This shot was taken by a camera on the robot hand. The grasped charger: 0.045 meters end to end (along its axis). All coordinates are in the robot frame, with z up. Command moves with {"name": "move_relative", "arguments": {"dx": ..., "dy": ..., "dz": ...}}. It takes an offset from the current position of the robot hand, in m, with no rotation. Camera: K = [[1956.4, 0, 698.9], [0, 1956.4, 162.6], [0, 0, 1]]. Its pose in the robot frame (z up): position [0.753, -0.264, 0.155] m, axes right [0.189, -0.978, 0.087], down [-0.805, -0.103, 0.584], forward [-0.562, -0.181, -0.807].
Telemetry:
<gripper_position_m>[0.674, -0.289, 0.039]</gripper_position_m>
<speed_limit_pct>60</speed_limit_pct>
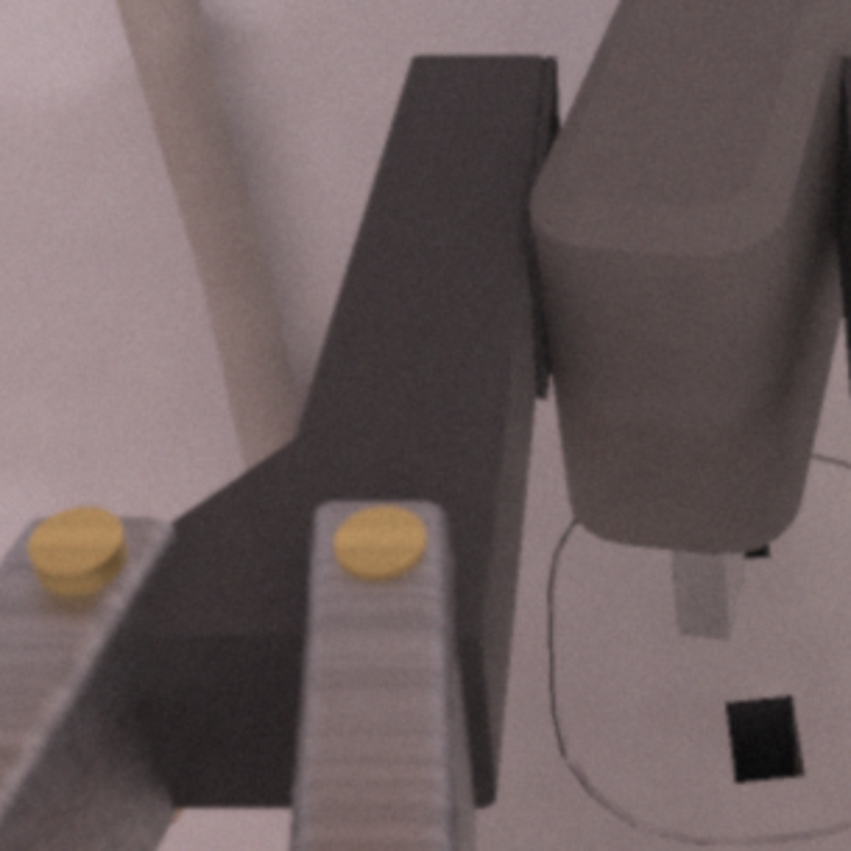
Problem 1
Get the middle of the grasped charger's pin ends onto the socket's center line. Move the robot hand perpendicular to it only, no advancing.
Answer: {"name": "move_relative", "arguments": {"dx": 0.000, "dy": 0.000, "dz": 0.006}}
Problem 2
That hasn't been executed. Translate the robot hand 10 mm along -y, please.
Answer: {"name": "move_relative", "arguments": {"dx": 0.000, "dy": -0.010, "dz": 0.000}}
